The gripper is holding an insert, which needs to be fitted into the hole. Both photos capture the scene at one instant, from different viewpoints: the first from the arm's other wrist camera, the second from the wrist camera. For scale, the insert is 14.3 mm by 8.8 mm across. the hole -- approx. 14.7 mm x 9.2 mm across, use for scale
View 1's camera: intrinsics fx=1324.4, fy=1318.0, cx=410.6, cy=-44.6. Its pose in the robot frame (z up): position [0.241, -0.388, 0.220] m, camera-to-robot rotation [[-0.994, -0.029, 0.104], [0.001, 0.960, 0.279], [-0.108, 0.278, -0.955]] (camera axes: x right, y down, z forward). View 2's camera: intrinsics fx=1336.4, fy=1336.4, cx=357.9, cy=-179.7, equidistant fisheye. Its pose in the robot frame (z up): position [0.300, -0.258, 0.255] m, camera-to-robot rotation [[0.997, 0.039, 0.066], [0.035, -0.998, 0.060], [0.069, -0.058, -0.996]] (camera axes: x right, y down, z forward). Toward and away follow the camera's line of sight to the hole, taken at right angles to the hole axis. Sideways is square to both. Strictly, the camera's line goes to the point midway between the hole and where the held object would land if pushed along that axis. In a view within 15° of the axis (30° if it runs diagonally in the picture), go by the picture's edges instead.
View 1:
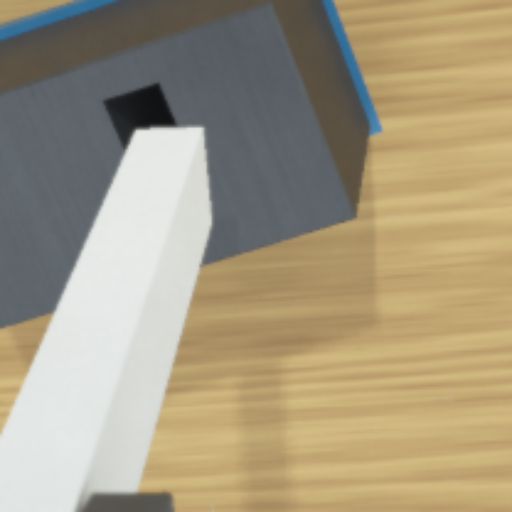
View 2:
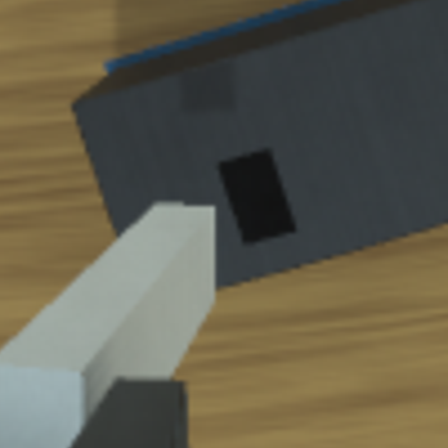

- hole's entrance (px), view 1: [149, 134]
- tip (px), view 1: [174, 176]
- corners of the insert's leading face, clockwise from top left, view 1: [136, 129], [202, 127], [211, 222], [147, 224]
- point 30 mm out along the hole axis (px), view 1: [98, 223]
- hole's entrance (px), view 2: [257, 197]
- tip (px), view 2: [185, 252]
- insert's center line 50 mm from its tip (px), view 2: [111, 347]
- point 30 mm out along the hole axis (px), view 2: [238, 249]
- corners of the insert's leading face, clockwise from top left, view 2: [155, 203], [214, 205], [215, 299], [156, 296]
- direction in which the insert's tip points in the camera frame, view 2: [0.04, 0.10, 0.99]
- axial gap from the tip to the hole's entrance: 22 mm
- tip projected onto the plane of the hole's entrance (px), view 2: [204, 213]
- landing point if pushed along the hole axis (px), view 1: [204, 115]
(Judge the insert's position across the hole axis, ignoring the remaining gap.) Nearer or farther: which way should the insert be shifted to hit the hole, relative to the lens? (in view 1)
Farther
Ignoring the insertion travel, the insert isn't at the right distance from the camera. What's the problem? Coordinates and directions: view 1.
It's too close to the camera.
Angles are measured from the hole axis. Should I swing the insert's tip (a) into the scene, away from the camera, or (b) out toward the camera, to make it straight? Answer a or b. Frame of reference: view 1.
a
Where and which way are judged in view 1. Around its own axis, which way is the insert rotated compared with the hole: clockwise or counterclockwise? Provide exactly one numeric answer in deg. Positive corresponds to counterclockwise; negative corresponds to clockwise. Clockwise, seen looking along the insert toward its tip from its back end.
-17
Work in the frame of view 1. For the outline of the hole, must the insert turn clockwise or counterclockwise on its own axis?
counterclockwise
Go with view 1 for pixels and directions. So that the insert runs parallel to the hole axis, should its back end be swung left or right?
left
